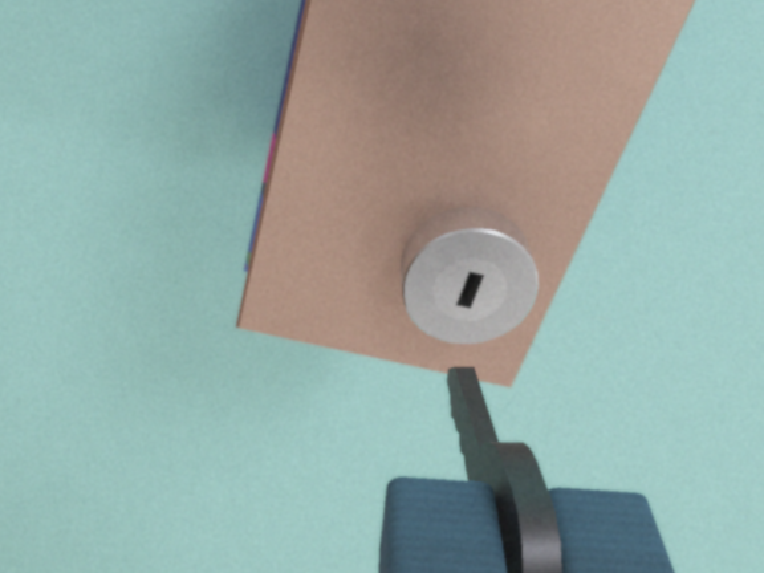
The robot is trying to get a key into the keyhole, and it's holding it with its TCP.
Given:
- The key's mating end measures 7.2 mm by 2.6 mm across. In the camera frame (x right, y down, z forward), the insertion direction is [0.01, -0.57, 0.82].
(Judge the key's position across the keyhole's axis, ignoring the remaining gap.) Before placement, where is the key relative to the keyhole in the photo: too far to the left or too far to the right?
It's too far to the left.
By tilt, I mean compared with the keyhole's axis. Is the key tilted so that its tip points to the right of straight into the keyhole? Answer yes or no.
no
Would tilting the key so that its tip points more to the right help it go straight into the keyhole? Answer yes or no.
yes
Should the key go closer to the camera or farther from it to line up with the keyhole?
Farther
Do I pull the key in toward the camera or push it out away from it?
Push it out away from the camera, 11 mm.
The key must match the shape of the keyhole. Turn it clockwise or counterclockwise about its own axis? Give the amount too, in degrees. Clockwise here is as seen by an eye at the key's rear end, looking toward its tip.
11.0° clockwise
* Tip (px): (456, 374)
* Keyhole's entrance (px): (469, 290)
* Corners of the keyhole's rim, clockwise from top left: (469, 270), (484, 274), (470, 308), (455, 305)
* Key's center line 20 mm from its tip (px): (488, 482)
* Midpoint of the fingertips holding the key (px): (508, 526)
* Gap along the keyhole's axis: 38 mm
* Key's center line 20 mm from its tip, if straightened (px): (472, 483)
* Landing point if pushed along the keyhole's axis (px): (437, 239)
